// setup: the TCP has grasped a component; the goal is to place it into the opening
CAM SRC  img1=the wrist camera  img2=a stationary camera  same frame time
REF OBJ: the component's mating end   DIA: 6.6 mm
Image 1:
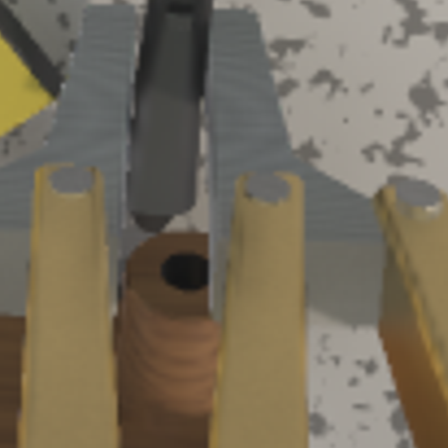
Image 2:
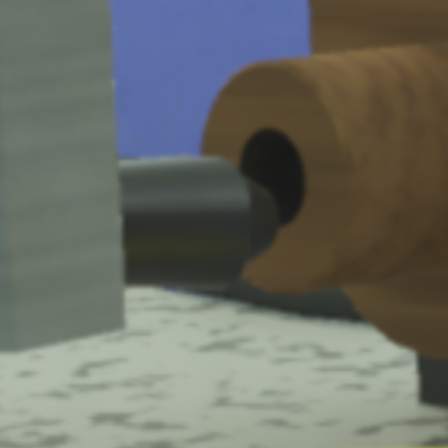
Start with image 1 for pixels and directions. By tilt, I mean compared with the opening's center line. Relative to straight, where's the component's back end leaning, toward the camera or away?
It's leaning toward the camera.

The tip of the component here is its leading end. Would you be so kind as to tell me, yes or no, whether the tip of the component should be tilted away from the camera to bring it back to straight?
No

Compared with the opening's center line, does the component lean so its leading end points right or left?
left

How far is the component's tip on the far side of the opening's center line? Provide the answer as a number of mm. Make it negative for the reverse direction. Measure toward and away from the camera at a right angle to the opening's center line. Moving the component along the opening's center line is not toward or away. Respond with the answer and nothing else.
2.0
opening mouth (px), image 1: (187, 271)
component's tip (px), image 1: (151, 219)
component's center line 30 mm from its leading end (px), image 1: (176, 29)
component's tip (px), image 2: (258, 220)
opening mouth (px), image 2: (271, 178)
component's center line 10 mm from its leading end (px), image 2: (138, 224)
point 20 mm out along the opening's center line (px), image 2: (41, 207)
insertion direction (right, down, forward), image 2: [0.63, -0.08, 0.77]
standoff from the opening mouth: 5.9 mm
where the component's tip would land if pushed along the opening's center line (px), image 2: (323, 211)
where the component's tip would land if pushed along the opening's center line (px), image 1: (148, 257)

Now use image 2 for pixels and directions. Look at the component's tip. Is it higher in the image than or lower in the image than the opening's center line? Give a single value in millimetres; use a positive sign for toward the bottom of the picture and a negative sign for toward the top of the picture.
2.9
